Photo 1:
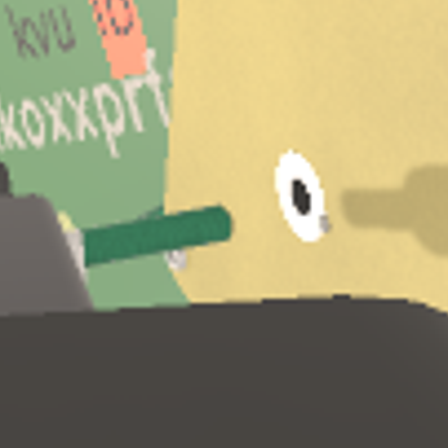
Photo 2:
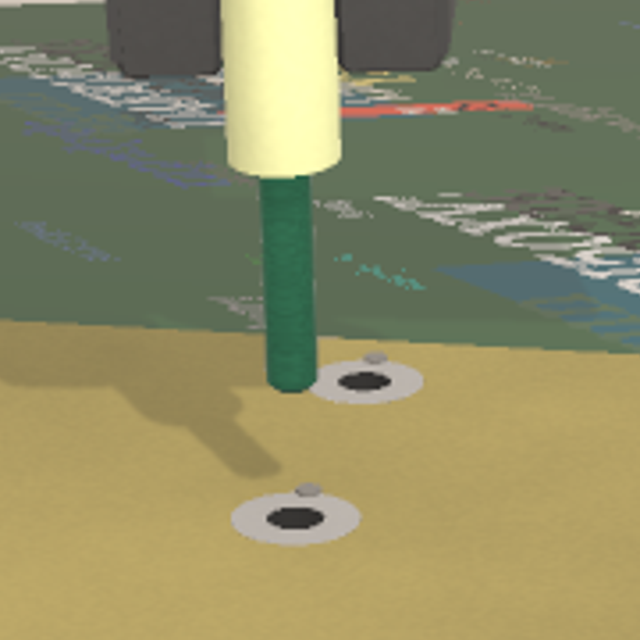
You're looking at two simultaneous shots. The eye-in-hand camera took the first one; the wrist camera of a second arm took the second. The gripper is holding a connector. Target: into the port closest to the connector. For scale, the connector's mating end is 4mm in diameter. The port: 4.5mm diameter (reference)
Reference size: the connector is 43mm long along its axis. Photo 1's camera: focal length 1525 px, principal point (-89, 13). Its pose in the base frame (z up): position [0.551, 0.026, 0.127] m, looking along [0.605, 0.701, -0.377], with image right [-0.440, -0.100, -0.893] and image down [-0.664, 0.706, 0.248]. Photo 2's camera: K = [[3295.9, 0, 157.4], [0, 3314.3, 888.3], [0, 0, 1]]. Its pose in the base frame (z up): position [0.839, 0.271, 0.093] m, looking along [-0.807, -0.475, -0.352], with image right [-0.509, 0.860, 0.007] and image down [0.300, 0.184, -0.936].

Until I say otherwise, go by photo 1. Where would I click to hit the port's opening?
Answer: (300, 196)
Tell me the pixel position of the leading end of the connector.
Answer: (227, 221)
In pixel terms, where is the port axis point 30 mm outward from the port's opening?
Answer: (46, 254)
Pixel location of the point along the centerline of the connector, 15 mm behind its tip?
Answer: (96, 246)
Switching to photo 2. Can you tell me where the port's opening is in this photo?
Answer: (295, 518)
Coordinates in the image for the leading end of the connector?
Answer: (292, 386)
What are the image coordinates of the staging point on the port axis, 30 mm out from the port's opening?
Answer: (290, 134)
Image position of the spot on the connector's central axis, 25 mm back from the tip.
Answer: (280, 63)
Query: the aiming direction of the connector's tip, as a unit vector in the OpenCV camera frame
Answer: [0.06, 0.85, 0.53]
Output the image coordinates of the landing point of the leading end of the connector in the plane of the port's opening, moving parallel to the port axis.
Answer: (294, 507)
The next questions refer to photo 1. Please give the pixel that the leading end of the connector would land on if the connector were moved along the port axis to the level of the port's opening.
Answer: (310, 203)
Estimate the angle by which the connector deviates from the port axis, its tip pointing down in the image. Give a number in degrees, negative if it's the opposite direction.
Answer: 2
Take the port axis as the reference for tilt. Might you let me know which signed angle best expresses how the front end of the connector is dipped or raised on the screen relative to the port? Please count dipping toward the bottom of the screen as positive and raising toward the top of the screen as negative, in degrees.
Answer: +2°
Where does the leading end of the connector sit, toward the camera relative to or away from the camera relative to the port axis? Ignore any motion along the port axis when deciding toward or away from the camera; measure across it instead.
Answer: Toward
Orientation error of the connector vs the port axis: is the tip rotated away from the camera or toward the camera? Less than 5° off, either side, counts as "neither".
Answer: neither
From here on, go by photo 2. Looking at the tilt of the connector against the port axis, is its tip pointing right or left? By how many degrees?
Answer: Right, 1°
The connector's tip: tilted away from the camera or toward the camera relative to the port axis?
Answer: Away
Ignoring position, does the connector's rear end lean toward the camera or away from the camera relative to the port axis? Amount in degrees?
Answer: Toward, 2°
